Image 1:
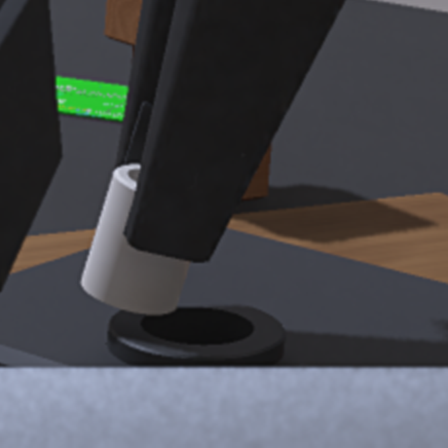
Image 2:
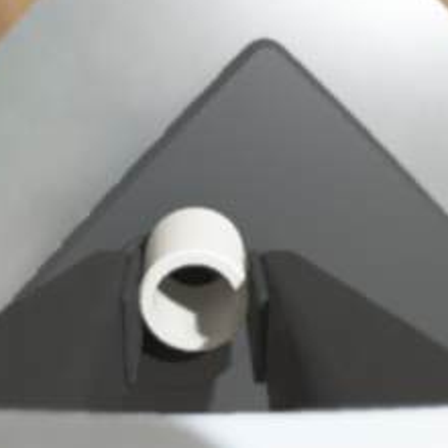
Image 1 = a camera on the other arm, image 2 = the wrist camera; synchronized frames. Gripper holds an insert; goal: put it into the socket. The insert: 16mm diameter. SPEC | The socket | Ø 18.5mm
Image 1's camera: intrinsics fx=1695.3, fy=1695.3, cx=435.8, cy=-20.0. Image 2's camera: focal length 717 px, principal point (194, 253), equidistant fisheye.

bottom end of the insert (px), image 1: (129, 293)
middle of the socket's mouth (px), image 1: (197, 325)
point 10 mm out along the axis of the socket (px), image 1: (202, 266)
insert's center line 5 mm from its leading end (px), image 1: (138, 264)
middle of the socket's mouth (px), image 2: (175, 312)
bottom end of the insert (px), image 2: (194, 254)
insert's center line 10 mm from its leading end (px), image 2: (194, 277)
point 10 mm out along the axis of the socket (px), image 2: (177, 327)
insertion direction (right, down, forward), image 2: [-0.06, -0.16, 0.99]
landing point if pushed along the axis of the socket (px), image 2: (193, 250)
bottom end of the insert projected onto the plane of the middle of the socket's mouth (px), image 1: (127, 318)
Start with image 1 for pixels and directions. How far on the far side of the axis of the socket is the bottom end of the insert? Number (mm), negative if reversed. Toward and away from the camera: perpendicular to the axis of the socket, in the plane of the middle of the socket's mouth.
+1.6
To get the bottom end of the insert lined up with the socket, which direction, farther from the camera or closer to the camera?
closer
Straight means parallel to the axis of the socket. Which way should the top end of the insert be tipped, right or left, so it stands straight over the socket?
It should be tipped left.
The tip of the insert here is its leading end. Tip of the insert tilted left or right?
Left
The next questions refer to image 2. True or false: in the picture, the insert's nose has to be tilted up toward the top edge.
False
